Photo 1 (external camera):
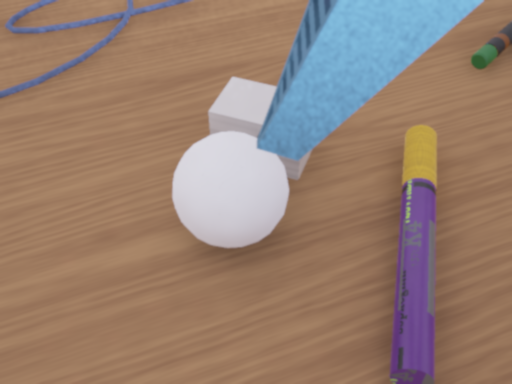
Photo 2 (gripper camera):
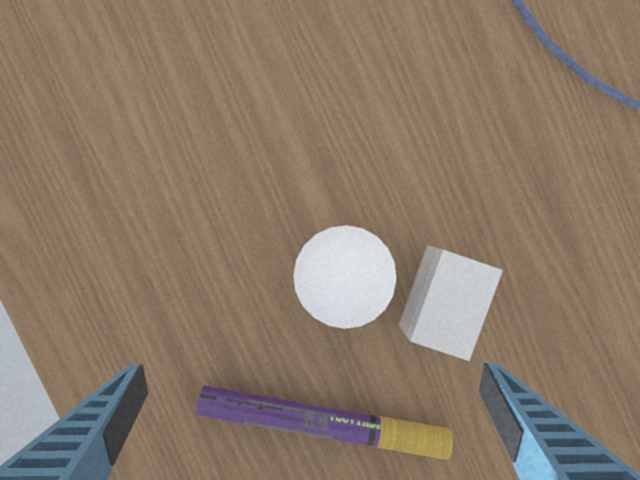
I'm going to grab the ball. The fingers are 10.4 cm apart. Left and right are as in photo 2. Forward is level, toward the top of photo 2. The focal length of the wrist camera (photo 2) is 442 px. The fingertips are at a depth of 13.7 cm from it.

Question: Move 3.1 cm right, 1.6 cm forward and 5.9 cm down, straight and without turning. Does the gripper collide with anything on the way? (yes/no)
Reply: no

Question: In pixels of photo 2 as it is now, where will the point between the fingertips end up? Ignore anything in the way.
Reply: (384, 292)
